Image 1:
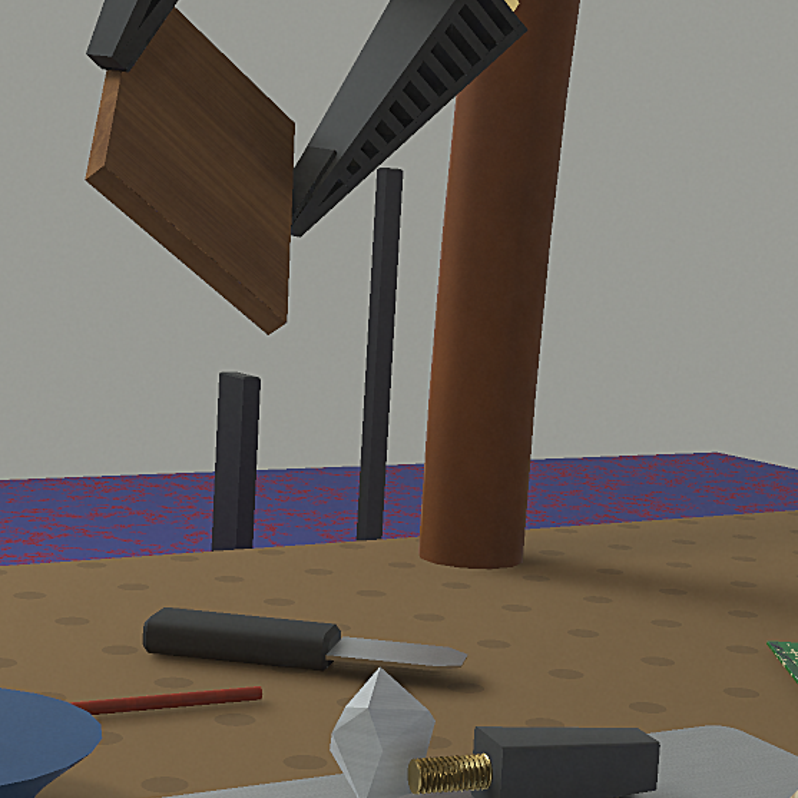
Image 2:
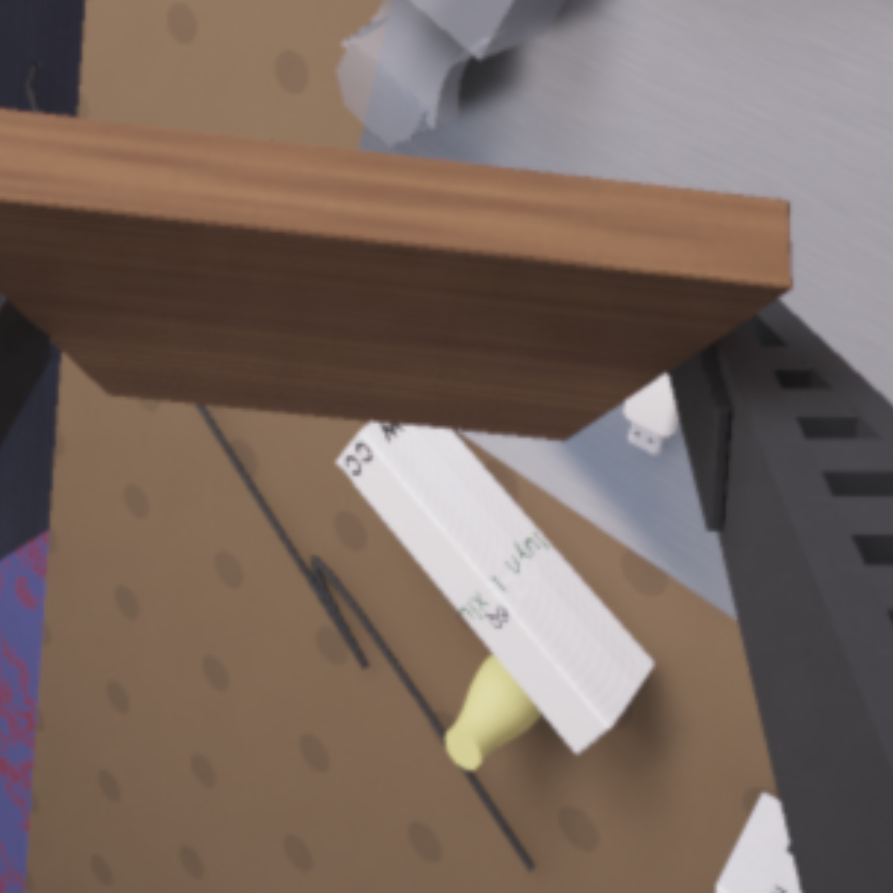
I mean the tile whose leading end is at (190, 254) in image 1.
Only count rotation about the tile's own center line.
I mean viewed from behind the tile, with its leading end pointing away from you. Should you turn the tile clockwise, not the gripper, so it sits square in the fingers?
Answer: No

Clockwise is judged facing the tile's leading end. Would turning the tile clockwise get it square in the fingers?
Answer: Yes
